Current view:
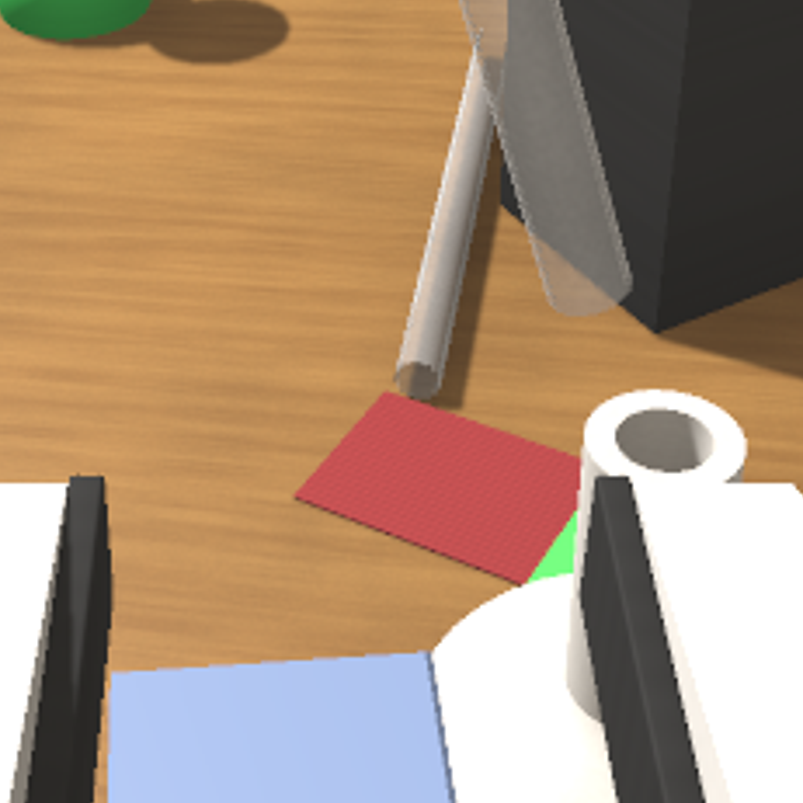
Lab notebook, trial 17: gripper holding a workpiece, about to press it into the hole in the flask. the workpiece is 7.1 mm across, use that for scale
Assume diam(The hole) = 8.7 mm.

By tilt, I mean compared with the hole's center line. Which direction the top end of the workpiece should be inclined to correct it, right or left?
It should be inclined to the right.

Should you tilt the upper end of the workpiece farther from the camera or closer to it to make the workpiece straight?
farther

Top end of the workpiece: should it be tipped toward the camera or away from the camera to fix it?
away

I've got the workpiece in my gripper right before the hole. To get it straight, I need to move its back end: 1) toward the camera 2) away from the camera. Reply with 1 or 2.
2

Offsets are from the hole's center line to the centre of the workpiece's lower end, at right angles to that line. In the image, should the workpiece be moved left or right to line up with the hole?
Right

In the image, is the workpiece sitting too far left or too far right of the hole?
Left

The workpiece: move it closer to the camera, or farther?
Farther
